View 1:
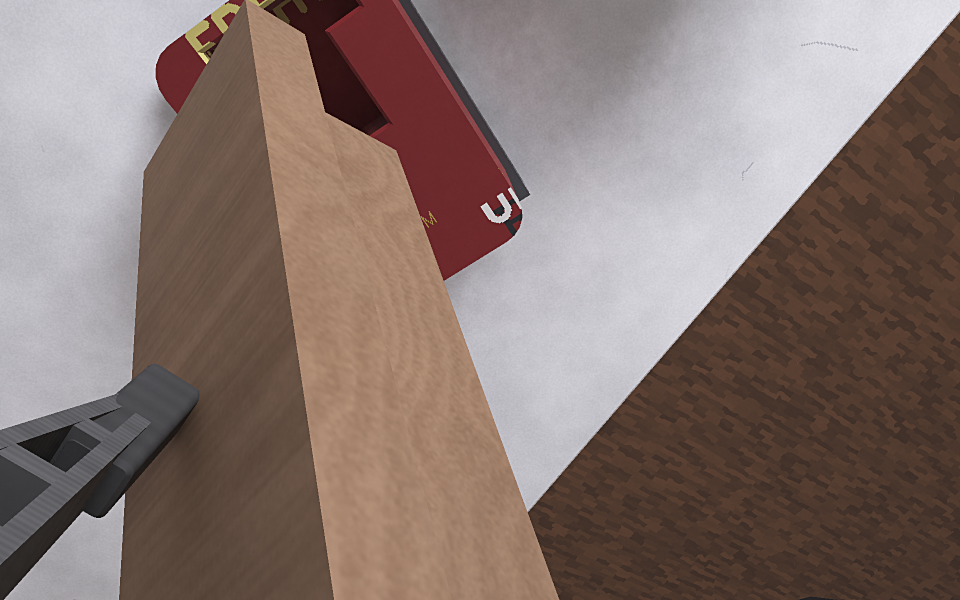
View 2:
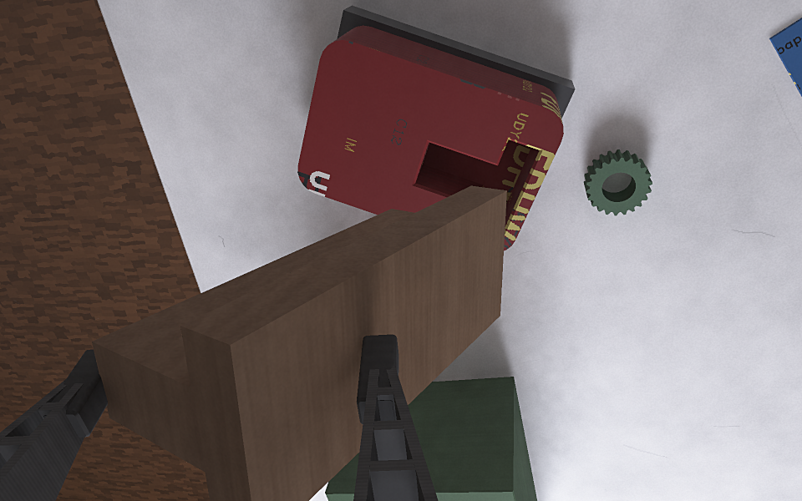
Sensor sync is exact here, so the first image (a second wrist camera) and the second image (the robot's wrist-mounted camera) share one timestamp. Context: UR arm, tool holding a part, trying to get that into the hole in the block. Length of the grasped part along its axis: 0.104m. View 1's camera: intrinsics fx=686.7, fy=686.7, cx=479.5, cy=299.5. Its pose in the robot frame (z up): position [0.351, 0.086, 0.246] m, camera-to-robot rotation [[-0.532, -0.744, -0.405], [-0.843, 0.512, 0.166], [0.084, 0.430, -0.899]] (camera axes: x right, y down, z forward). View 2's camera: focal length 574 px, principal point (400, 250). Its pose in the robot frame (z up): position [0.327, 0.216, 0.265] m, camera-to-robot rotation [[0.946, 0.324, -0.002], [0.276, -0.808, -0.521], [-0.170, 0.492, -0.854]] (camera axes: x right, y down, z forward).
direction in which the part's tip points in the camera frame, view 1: [-0.28, -0.71, 0.65]

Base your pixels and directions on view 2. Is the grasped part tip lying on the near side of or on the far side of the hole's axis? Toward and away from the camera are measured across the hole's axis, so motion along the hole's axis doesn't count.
near side
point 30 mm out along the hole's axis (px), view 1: (298, 95)
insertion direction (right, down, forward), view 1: [-0.08, -0.43, 0.90]
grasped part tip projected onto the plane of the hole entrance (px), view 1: (324, 93)

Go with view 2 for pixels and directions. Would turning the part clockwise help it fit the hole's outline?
Yes.

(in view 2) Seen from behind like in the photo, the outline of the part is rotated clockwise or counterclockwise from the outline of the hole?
counterclockwise
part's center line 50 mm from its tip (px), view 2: (349, 301)
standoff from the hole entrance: 58 mm
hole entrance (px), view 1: (314, 77)
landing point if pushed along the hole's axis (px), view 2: (459, 175)

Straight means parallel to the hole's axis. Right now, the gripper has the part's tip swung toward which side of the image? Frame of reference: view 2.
Right

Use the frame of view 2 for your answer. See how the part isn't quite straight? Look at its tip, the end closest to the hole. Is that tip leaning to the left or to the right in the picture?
Right
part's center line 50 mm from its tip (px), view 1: (324, 318)

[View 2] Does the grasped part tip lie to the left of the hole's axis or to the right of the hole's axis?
left

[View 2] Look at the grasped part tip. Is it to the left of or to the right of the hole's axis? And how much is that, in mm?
left, 5 mm
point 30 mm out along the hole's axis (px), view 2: (464, 212)

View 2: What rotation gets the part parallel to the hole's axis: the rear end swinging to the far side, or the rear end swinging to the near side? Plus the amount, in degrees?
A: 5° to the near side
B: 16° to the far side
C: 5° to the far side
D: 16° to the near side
C

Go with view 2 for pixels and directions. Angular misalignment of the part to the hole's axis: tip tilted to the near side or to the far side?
far side
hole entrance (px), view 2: (470, 180)
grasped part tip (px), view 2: (444, 244)
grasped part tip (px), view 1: (290, 139)

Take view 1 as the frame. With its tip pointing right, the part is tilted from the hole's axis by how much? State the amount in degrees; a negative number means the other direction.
-12
